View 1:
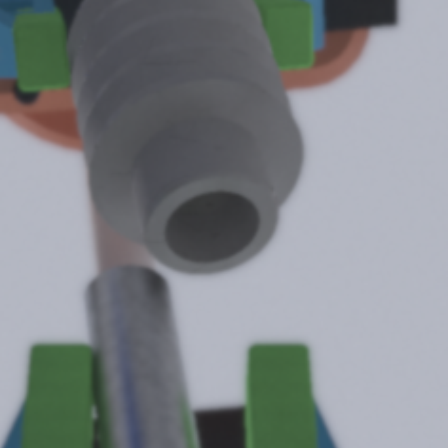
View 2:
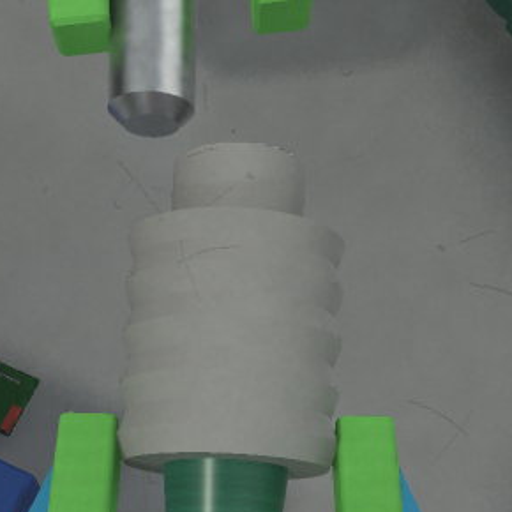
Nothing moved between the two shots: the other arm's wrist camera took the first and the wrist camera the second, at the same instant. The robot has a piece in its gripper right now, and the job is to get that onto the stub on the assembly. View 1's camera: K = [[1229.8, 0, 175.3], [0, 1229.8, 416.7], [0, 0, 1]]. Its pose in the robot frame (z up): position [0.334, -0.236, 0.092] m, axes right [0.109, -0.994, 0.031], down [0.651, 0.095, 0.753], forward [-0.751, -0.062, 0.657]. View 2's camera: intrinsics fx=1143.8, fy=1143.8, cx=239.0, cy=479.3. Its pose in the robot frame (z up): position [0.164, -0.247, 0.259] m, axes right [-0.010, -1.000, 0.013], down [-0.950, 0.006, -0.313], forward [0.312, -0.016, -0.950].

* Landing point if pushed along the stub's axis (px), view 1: [216, 246]
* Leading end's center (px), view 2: [239, 167]
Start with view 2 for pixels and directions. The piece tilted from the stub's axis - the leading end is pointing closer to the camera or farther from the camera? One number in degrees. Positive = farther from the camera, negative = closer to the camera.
0
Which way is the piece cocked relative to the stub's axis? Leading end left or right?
Right
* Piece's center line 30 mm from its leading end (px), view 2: [226, 452]
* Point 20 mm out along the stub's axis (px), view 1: [105, 151]
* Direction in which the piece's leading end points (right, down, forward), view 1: [0.16, 0.78, -0.60]
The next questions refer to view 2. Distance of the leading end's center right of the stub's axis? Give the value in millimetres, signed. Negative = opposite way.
9
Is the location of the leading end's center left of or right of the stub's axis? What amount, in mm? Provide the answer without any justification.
Right, 9 mm
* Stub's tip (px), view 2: [151, 126]
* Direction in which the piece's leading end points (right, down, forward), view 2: [0.04, -0.99, 0.12]
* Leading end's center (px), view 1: [212, 228]
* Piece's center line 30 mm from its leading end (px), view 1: [163, 44]
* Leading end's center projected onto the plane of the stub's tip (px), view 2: [240, 143]
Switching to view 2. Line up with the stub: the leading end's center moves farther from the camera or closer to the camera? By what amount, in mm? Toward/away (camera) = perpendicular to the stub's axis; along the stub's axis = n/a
Closer, 4 mm
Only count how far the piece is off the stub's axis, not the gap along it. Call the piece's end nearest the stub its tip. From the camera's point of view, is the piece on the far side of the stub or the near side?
The far side
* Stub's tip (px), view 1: [125, 284]
